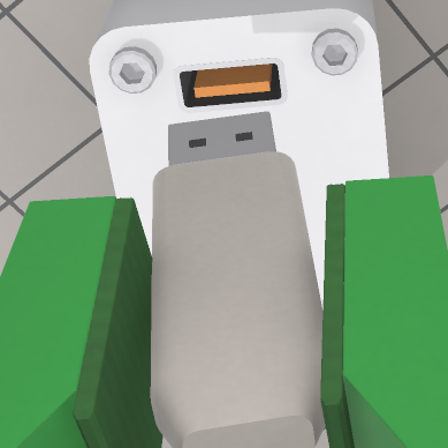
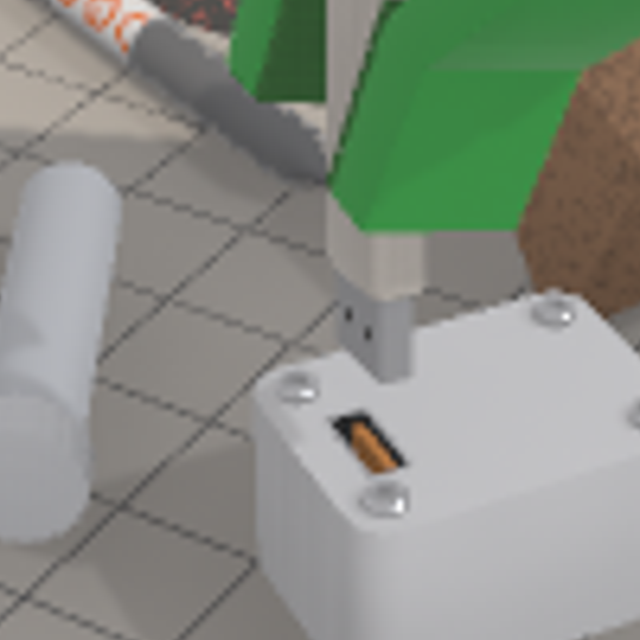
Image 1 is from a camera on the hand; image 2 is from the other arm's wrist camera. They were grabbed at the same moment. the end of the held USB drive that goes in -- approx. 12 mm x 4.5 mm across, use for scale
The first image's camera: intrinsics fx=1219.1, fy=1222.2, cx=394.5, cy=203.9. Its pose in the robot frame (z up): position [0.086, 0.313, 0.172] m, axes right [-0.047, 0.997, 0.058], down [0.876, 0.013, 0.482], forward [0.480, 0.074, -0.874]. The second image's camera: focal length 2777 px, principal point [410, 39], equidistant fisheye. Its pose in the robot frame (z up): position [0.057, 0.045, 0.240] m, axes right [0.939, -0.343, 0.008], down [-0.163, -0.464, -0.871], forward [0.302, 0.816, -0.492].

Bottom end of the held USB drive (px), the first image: [221, 133]
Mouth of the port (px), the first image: [230, 85]
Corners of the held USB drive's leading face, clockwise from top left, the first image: [167, 123], [269, 109], [274, 143], [173, 156]
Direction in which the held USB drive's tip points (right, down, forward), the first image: [-0.16, -0.52, 0.84]
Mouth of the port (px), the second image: [368, 442]
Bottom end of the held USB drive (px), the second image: [374, 360]
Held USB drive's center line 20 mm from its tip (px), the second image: [375, 213]
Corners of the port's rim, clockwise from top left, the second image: [328, 420], [364, 410], [408, 465], [372, 476]
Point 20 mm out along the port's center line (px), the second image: [368, 311]
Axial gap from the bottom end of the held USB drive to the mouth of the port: 12.8 mm
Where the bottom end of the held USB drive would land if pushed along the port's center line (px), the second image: [374, 443]
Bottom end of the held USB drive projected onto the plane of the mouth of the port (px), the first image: [228, 90]

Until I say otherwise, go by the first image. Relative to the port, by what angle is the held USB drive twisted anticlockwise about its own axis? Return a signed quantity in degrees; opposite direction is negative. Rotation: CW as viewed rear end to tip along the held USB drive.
0

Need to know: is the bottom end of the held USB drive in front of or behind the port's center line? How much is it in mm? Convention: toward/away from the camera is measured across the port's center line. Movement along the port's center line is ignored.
0.7 mm behind

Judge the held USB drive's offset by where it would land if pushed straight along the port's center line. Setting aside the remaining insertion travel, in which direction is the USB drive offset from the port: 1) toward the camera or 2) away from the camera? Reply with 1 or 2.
2

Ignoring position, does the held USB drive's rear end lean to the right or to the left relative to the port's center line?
Right

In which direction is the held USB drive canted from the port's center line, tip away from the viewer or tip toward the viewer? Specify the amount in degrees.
2° toward

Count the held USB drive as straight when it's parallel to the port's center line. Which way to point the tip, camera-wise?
Away from the camera.
